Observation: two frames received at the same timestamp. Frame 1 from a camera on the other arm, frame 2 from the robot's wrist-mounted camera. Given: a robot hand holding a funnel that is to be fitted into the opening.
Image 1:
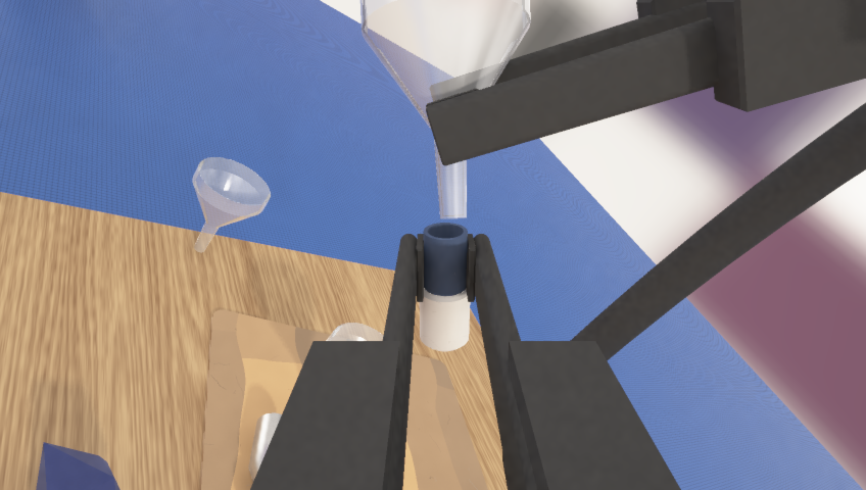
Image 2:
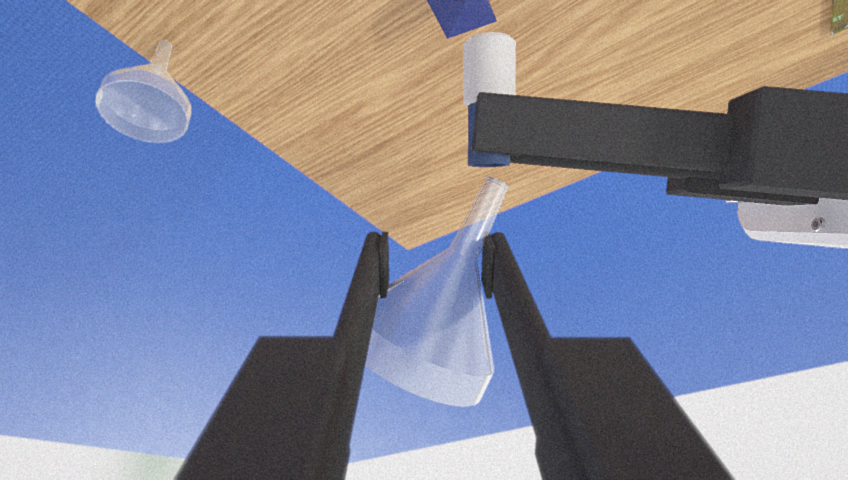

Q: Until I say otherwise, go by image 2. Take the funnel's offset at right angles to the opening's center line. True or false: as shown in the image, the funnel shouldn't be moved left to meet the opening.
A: False

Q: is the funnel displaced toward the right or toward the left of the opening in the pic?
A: toward the right

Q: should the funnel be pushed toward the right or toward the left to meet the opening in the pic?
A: toward the left

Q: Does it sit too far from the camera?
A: No.

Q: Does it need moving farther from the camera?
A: Yes.

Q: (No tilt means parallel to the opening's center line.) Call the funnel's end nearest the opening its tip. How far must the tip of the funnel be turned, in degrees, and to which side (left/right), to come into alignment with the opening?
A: 25 degrees, left
